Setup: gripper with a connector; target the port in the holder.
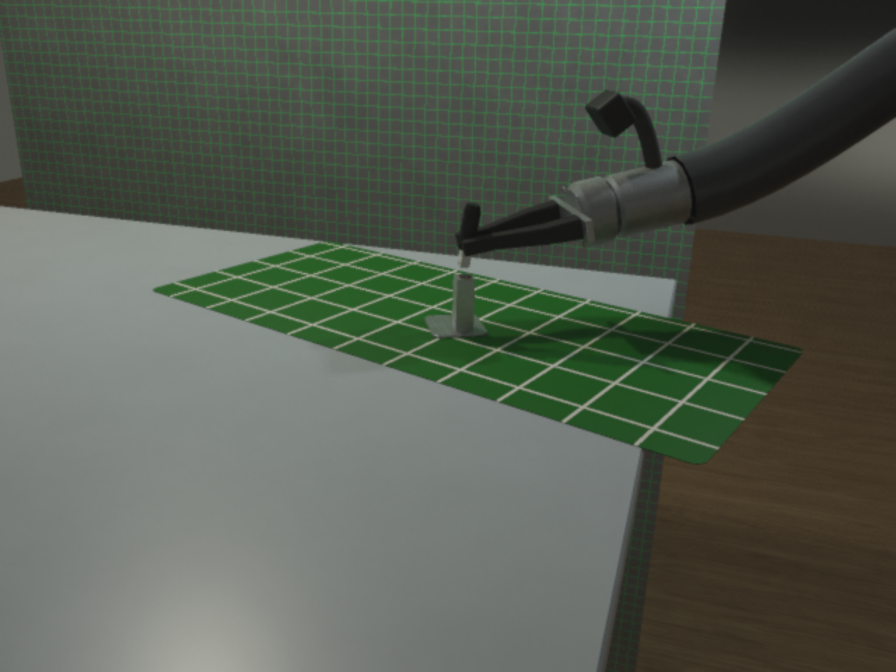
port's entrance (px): (464, 276)
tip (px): (462, 266)
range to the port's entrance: 68.9 cm
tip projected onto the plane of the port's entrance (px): (462, 273)
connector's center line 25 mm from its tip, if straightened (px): (463, 236)
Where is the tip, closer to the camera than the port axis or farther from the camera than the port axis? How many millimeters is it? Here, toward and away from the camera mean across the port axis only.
Can't tell exactly from this view: probably between 1.0 mm farther and 18.0 mm farther. A closer look or another angle would help.
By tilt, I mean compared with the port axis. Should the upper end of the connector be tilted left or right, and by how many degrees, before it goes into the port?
Left, 8.1 degrees
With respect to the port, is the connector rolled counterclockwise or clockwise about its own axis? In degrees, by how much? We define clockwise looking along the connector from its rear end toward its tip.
Hard to tell from this view: somewhere between 24.0° clockwise and 23.0° counterclockwise. I'd look again from closer, or from another side.
